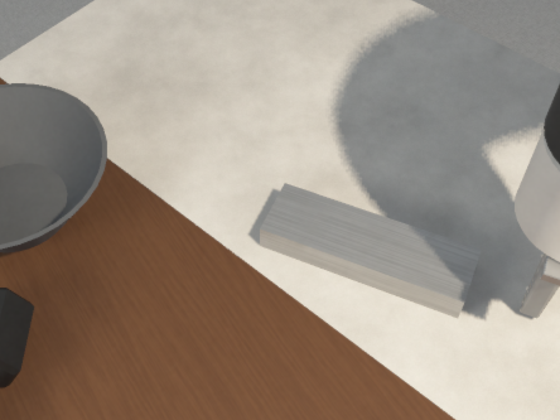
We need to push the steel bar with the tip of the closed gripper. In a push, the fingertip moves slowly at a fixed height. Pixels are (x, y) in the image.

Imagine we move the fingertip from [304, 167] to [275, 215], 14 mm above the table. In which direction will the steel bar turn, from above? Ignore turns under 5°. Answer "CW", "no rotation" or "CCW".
CCW
